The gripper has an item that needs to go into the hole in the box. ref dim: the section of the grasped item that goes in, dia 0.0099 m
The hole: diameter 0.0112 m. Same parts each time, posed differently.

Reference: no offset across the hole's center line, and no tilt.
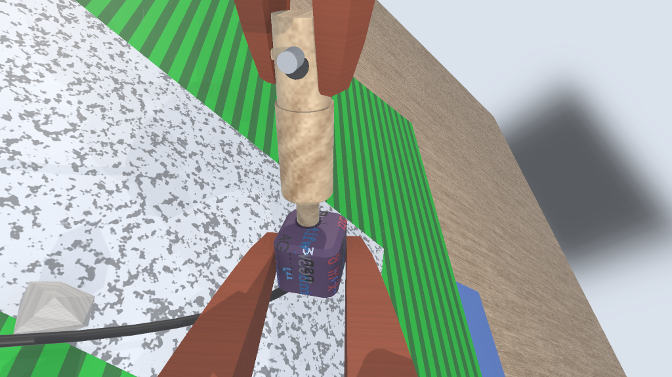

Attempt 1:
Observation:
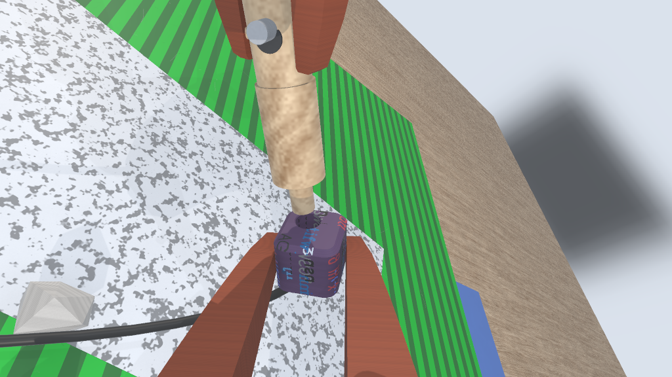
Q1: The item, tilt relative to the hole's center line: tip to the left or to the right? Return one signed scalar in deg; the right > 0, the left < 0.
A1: +5
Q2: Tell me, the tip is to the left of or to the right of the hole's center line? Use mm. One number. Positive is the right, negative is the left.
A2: -1.7
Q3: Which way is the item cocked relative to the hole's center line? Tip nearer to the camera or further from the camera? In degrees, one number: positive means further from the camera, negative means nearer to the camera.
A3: -3
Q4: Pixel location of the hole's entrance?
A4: (308, 220)

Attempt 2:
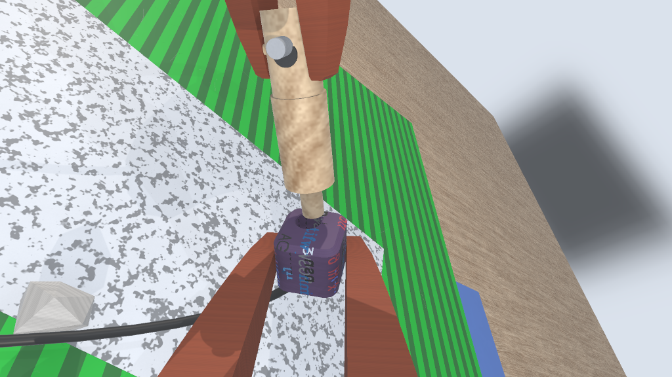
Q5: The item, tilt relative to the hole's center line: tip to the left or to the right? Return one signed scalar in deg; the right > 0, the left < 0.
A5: +5
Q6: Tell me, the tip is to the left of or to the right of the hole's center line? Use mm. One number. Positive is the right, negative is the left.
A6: +2.5
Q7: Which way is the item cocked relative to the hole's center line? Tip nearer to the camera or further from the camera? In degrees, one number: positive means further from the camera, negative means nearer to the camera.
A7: -6
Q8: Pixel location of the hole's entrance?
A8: (308, 220)

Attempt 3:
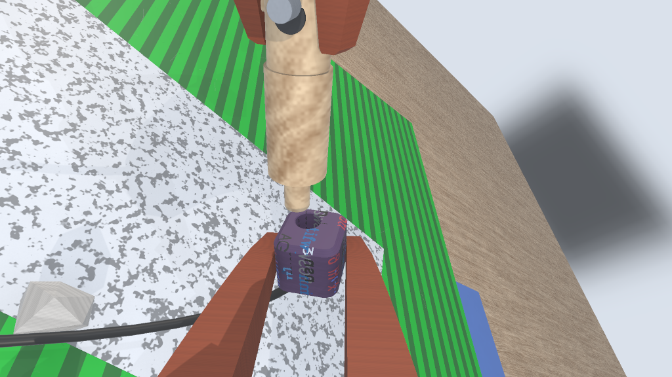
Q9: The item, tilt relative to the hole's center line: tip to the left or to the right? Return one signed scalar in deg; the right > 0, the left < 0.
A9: -3
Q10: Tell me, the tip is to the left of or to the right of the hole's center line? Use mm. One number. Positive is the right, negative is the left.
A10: -4.3
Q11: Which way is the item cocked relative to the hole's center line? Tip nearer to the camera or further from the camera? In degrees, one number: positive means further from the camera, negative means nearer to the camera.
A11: +2
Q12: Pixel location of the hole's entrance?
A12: (308, 220)
